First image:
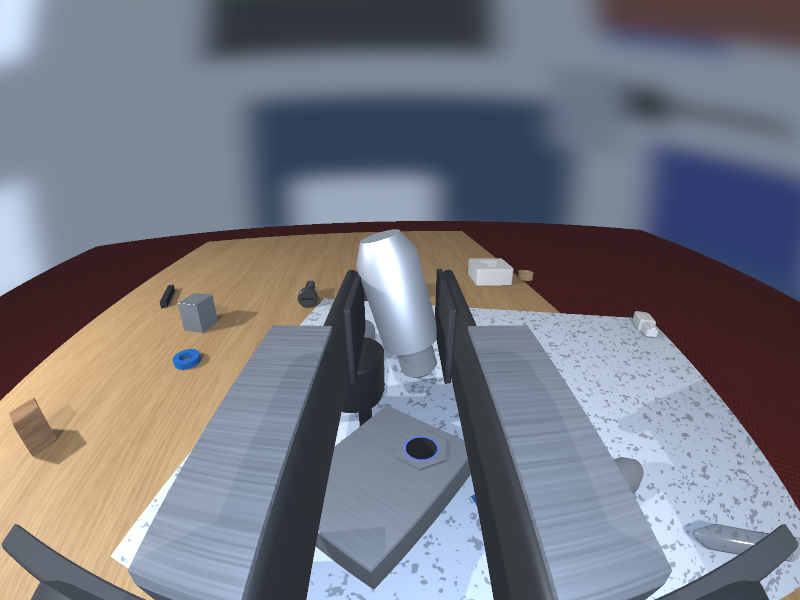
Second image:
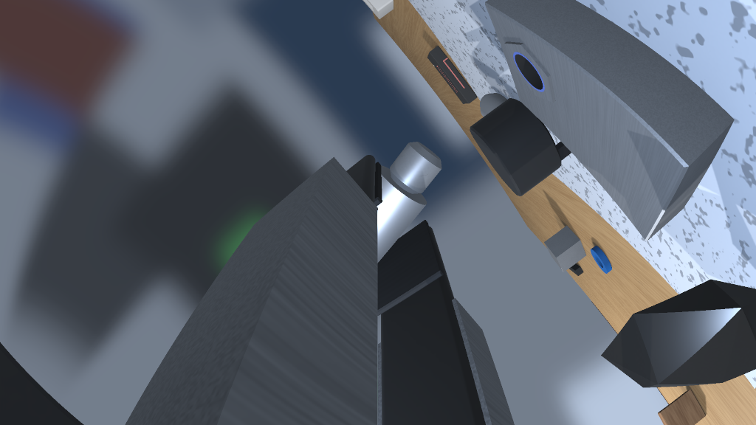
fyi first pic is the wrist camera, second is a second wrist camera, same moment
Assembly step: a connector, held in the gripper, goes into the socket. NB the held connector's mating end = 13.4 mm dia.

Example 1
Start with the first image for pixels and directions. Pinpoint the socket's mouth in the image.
(421, 448)
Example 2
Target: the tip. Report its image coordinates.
(420, 370)
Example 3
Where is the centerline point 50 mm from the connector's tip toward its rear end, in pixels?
(381, 242)
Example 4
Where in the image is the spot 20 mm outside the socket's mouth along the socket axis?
(423, 414)
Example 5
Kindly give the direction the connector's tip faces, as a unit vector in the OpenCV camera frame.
[0.27, 0.89, 0.37]
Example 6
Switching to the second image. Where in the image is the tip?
(429, 150)
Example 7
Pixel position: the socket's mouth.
(528, 72)
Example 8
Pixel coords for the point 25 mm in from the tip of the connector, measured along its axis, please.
(382, 210)
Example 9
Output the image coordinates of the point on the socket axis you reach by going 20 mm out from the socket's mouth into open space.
(480, 106)
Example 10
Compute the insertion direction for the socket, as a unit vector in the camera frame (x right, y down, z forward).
[0.78, -0.58, -0.24]
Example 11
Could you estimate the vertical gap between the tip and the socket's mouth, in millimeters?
41 mm
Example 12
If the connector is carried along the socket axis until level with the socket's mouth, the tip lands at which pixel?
(530, 76)
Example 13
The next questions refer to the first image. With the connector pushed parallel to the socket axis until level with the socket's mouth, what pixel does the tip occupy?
(417, 447)
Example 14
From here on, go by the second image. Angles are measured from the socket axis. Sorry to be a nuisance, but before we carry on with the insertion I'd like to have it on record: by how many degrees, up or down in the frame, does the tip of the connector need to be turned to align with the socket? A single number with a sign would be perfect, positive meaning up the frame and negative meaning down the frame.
-15°
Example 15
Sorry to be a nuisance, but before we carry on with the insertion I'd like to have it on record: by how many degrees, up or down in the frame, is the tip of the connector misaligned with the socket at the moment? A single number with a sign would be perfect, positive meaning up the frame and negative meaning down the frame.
+15°
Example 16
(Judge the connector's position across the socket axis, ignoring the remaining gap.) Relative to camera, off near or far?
Far
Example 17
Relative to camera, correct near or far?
Near
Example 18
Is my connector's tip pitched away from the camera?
No.
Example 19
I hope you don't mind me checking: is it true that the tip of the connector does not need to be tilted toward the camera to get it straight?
Yes
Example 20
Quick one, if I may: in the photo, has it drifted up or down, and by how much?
Down, 1 mm
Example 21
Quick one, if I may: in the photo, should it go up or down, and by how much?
Up, 1 mm
